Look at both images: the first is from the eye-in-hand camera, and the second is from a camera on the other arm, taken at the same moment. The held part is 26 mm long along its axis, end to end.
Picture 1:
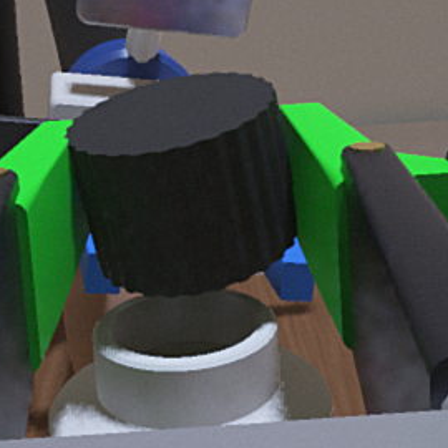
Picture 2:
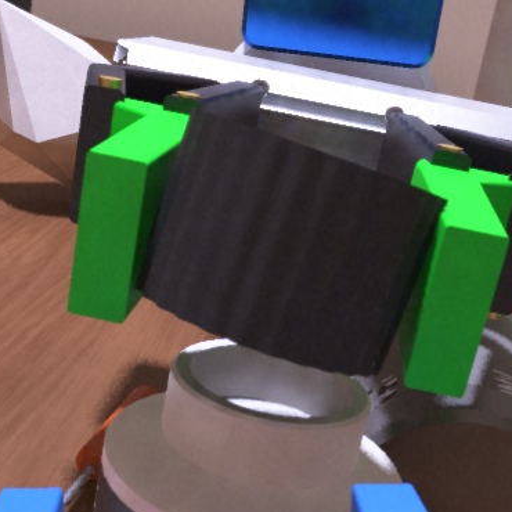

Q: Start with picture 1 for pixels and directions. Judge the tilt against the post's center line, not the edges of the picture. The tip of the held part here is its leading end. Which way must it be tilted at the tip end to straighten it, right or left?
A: left
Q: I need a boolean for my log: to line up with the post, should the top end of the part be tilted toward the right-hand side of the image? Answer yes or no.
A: yes
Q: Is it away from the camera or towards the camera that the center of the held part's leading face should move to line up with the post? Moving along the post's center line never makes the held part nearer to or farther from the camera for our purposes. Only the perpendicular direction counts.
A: towards
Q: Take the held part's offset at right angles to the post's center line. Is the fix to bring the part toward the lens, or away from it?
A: Toward the lens, 9.4 mm.
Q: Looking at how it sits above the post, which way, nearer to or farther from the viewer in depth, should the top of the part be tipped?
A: Away from the viewer
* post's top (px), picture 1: (184, 321)
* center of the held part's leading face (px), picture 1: (199, 237)
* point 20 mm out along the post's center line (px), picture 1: (176, 212)
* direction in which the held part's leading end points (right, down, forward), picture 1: [0.21, 0.94, 0.27]
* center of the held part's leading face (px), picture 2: (257, 323)
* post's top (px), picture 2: (272, 377)
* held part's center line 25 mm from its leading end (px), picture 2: (317, 161)
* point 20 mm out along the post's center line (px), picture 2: (297, 260)
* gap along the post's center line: 11.9 mm
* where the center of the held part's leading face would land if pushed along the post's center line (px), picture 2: (242, 396)
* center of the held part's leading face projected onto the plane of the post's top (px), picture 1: (203, 298)
